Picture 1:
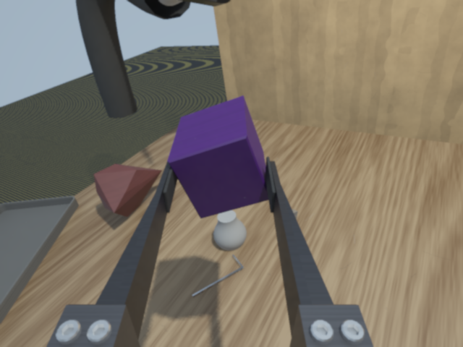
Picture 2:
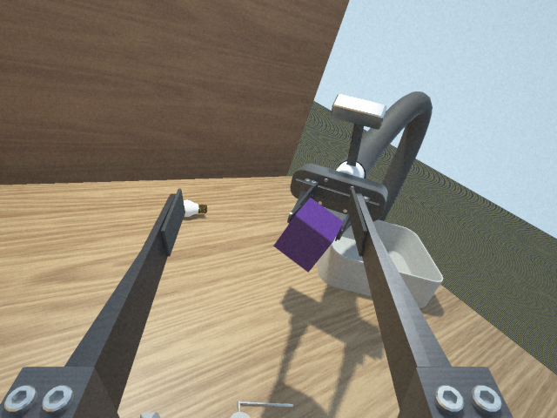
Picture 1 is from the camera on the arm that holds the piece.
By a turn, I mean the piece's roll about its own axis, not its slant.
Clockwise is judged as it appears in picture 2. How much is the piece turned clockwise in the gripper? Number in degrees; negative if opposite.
20
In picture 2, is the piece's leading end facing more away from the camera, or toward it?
toward
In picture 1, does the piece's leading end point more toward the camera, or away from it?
away
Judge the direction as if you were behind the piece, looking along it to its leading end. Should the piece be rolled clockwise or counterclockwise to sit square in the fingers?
clockwise
